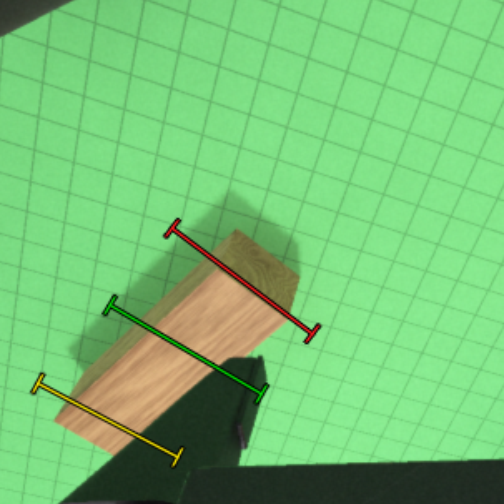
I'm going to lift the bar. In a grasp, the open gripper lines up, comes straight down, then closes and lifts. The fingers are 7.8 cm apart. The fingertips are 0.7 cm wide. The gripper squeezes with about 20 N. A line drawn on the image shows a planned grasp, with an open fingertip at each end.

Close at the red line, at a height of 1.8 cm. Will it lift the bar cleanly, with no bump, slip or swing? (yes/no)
yes
